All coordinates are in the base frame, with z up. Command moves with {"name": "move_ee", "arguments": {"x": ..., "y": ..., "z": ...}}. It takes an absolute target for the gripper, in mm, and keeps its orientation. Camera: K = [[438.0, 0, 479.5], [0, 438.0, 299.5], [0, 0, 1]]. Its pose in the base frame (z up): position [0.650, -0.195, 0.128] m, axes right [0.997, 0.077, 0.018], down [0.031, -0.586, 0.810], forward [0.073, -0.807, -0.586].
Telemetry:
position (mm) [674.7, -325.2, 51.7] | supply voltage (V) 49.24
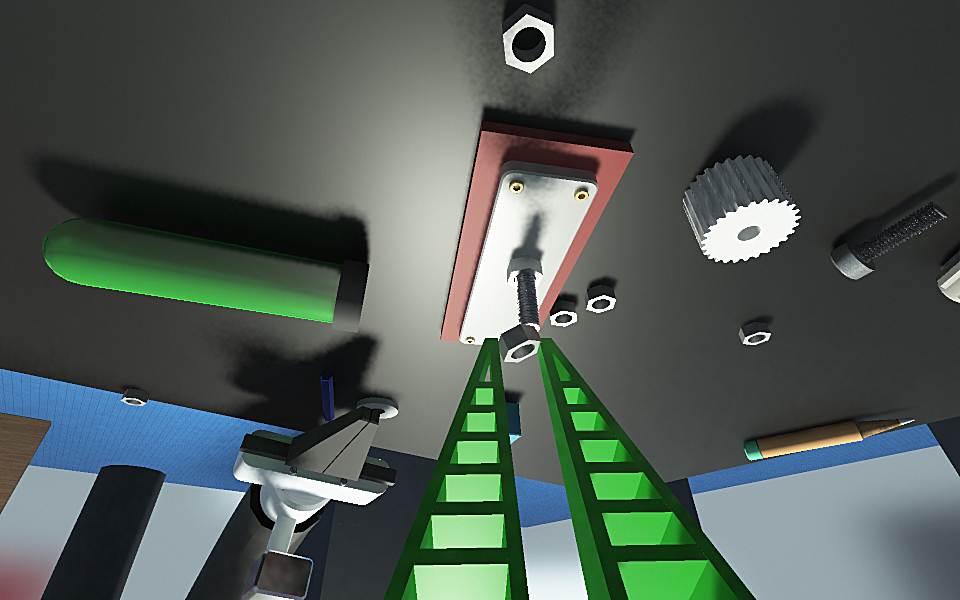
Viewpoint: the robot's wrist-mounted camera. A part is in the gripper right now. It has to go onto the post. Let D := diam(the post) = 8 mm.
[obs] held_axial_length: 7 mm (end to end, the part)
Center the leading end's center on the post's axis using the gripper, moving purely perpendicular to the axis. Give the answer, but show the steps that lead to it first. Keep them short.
Now at [674.7, -325.2, 51.7]
Move by [6.9, -6.8, 0.0]
x: 674.7 + 6.9 = 681.6
y: -325.2 - 6.8 = -332.0
z: 51.7 + 0.0 = 51.7
Final answer: {"name": "move_ee", "arguments": {"x": 681.6, "y": -332.0, "z": 51.7}}
